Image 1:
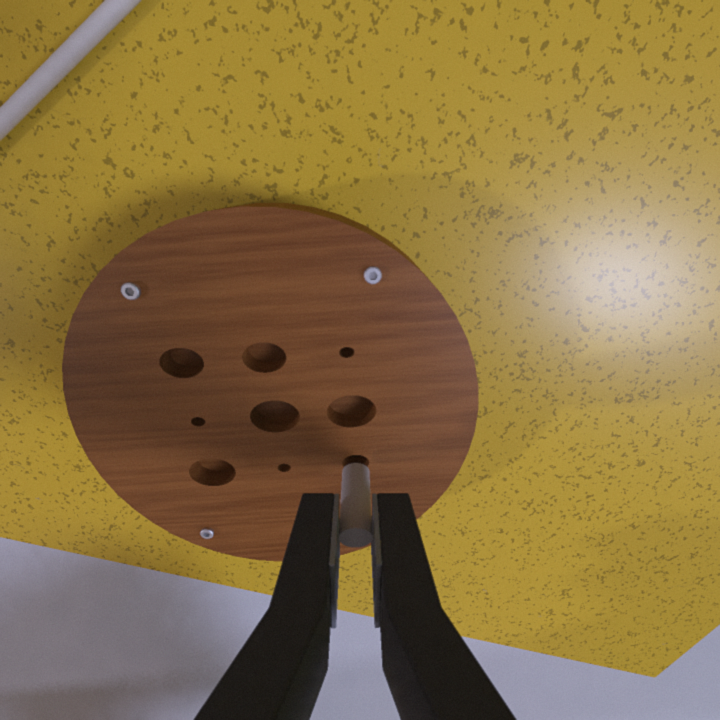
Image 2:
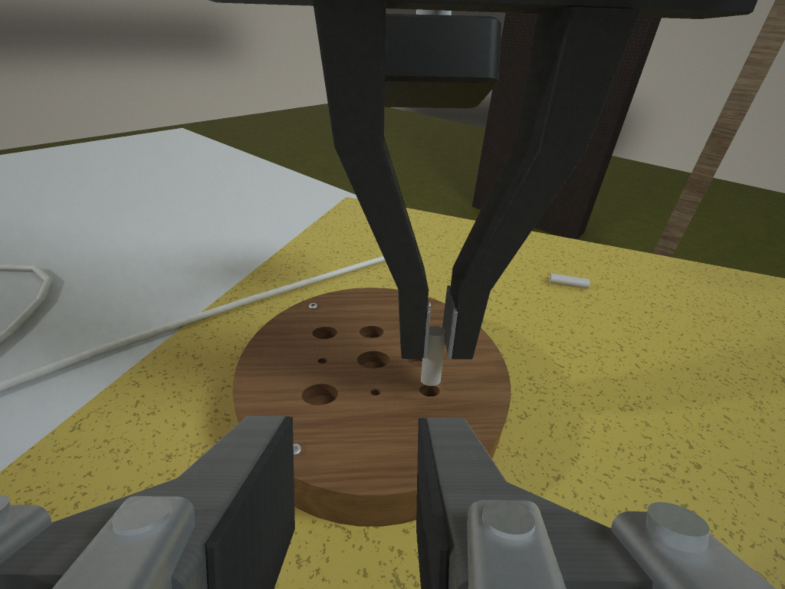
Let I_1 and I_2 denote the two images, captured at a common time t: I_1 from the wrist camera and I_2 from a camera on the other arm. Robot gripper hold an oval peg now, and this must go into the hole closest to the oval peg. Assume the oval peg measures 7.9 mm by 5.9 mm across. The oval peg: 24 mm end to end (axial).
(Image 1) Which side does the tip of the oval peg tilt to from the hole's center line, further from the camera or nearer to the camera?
Further
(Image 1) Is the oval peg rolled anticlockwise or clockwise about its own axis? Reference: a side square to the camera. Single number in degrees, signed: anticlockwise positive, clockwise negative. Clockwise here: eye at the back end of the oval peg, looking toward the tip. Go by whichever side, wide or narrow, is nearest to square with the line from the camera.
0
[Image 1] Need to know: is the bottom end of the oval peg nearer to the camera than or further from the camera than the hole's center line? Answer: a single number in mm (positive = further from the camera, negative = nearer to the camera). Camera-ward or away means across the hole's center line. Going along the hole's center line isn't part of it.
-1
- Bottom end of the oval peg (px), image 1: [355, 471]
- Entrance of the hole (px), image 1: [355, 463]
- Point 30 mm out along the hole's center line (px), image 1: [358, 548]
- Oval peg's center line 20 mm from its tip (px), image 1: [355, 523]
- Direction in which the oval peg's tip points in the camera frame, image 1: [-0.01, -0.36, 0.93]
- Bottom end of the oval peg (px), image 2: [430, 380]
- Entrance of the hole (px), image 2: [429, 390]
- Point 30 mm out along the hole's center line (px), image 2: [438, 333]
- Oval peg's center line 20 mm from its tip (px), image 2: [434, 340]
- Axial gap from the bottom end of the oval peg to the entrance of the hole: 5 mm
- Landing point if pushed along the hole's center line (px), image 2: [429, 388]
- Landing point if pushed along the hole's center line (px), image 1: [355, 460]
